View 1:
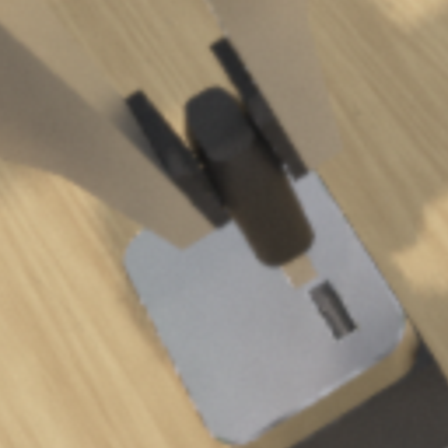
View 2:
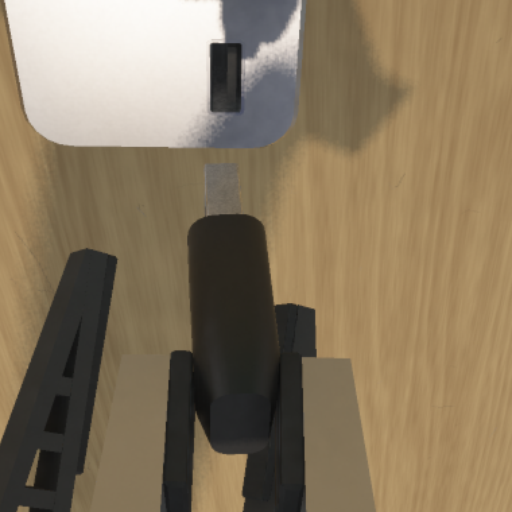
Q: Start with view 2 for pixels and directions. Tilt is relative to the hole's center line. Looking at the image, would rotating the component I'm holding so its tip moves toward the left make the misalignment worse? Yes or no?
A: Yes

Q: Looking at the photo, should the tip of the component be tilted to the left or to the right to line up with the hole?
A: To the right.

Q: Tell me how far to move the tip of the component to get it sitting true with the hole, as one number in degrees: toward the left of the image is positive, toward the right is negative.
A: -4.6°

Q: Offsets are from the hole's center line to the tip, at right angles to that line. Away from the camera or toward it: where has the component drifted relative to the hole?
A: Away from it

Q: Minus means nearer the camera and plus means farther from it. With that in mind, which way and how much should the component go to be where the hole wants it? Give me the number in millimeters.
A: -0.7 mm
